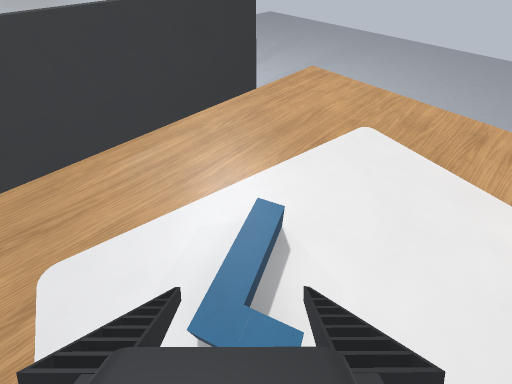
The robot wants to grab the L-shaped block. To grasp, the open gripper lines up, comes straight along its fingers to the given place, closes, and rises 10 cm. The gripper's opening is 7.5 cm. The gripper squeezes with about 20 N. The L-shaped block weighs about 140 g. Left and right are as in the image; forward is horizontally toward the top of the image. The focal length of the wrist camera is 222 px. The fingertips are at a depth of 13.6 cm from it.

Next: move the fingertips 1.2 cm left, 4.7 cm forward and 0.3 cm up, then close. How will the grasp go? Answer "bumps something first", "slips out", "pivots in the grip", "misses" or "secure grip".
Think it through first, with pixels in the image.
Open fingertips: [177, 225] and [279, 224]
Their height above the table: 6.0 cm
Way in: clear.
Between the pads: nothing. They close 2.9 cm to the side of it.
Answer: misses

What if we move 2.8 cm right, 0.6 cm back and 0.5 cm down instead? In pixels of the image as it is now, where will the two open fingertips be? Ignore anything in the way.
[227, 306] and [349, 306]

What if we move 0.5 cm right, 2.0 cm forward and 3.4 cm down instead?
[203, 281] and [299, 280]

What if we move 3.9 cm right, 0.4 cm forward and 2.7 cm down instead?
[246, 299] and [352, 299]
